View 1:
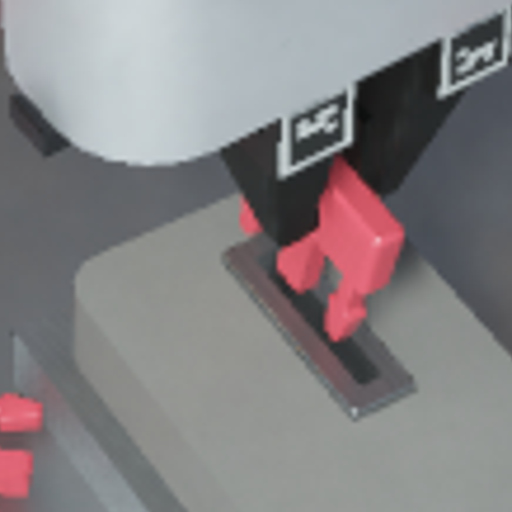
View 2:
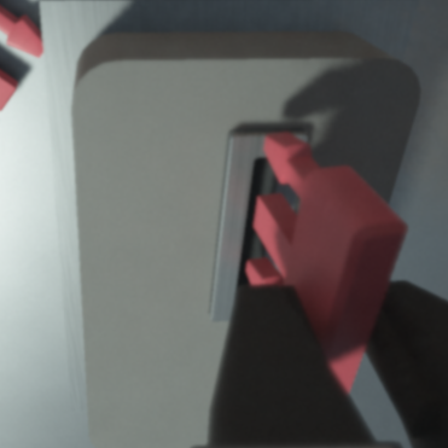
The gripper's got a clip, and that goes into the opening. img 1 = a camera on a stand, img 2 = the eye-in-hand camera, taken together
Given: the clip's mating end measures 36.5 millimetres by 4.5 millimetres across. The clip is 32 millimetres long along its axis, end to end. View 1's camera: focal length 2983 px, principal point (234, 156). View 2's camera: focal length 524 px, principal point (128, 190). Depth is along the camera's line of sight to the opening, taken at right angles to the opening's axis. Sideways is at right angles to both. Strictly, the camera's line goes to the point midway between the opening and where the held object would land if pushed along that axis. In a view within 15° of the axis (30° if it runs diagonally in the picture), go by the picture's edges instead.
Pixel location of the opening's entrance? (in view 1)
(317, 315)

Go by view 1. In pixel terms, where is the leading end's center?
(295, 277)

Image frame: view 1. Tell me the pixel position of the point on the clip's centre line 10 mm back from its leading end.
(306, 242)

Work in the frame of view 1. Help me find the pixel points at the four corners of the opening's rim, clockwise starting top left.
(253, 257), (275, 247), (383, 376), (360, 386)

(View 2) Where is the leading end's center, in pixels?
(266, 208)

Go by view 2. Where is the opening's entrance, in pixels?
(255, 238)

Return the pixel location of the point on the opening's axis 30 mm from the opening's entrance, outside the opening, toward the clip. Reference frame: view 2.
(304, 350)

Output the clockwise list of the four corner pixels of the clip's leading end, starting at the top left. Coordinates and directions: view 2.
(265, 134), (290, 131), (266, 269), (245, 272)

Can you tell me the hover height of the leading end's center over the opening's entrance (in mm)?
2 mm

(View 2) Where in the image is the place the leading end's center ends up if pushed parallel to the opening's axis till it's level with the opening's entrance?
(263, 202)

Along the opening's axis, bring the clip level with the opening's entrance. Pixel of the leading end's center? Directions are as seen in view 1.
(294, 285)

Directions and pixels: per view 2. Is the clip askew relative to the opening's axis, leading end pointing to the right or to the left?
Left

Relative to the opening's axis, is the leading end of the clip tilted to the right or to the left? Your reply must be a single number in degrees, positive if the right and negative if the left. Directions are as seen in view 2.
-4

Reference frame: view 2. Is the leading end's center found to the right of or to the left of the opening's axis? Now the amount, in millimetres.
Right, 4 mm

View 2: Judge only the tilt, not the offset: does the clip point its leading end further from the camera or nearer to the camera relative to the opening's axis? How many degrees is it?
Nearer, 7 degrees

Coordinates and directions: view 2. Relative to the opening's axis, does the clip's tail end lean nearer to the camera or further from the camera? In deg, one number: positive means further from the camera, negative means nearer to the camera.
+7

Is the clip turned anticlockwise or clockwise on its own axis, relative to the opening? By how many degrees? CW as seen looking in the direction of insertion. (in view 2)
Anticlockwise, 2 degrees

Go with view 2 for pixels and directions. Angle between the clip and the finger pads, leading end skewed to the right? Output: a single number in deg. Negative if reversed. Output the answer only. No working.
-9

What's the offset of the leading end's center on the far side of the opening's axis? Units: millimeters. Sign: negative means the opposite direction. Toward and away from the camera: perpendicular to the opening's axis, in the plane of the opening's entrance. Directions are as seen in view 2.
-7
